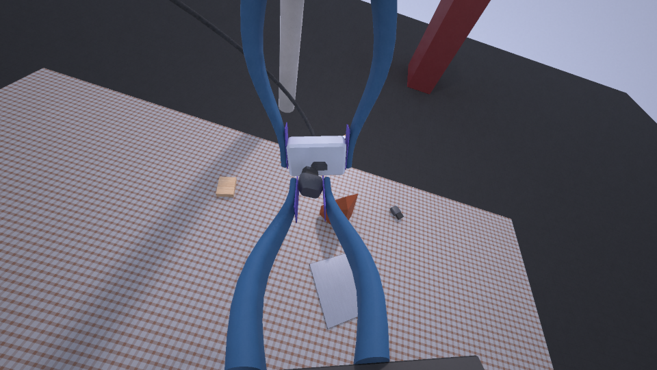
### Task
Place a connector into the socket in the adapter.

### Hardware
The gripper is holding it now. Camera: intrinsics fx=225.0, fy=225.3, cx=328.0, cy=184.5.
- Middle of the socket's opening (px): (319, 166)
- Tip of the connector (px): (310, 171)
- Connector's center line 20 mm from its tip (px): (310, 185)
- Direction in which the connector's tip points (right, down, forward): [-0.07, -0.62, 0.78]
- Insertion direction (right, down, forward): [-0.06, -0.61, 0.79]
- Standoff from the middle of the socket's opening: 0.0002 m
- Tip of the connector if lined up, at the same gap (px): (319, 166)
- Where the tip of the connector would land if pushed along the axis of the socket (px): (310, 171)
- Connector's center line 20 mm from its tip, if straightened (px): (310, 185)
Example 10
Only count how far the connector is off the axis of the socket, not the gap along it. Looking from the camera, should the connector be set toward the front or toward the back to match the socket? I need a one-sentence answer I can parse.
It should be set toward the front.
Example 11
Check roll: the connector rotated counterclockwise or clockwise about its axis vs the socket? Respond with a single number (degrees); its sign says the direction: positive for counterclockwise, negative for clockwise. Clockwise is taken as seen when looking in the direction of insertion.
-20
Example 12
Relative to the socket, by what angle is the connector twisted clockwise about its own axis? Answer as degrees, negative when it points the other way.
20
